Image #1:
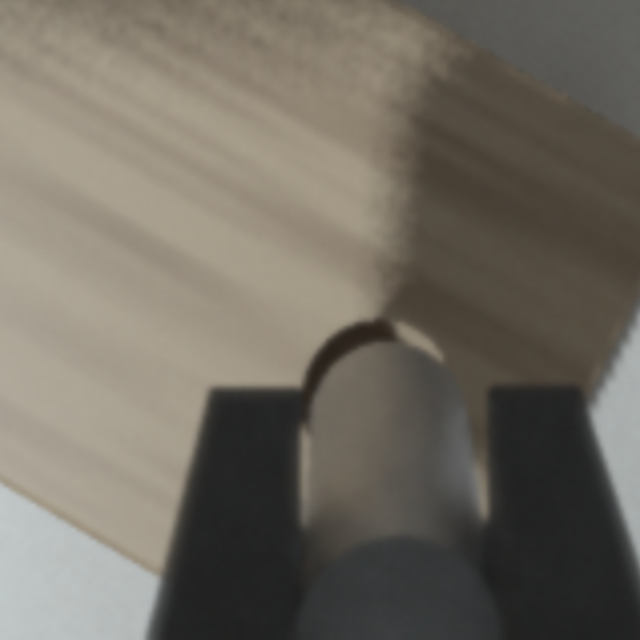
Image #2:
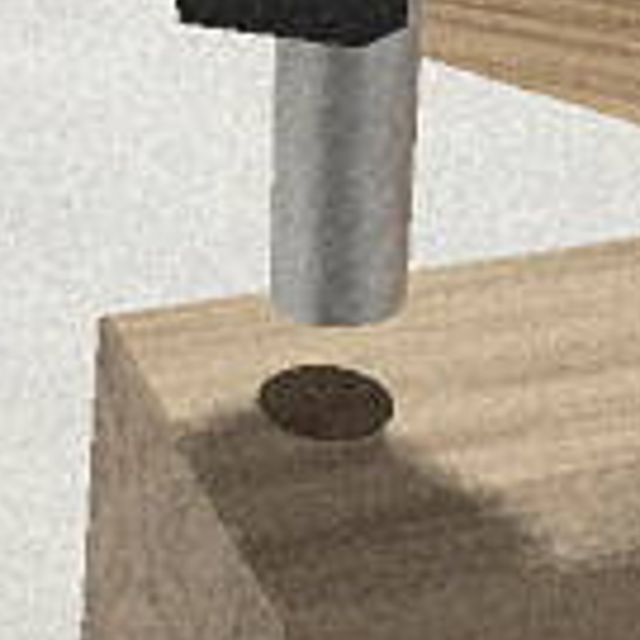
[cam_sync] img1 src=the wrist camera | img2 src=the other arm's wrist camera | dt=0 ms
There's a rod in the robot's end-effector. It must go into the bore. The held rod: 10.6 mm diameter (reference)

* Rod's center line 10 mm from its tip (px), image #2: [342, 174]
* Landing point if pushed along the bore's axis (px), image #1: [386, 395]
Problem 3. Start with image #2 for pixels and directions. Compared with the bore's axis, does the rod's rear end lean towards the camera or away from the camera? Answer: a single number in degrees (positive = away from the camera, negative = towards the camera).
3.3
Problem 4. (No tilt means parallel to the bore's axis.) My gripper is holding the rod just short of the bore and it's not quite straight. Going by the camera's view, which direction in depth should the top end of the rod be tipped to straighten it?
Toward the camera
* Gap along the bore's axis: 10 mm
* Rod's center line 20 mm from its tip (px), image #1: [393, 523]
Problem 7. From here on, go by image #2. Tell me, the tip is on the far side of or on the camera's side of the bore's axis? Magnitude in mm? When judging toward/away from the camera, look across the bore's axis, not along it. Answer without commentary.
1 mm to the camera's side
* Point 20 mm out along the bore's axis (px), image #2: [354, 178]
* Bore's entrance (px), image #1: [376, 400]
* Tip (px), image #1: [389, 423]
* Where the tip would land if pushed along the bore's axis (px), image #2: [323, 407]
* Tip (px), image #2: [337, 295]
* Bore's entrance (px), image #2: [325, 402]
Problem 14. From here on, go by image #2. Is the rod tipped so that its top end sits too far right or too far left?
left
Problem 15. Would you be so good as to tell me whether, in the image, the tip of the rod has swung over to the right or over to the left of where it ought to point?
It has swung 4.4° over to the right.
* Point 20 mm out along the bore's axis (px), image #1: [380, 458]
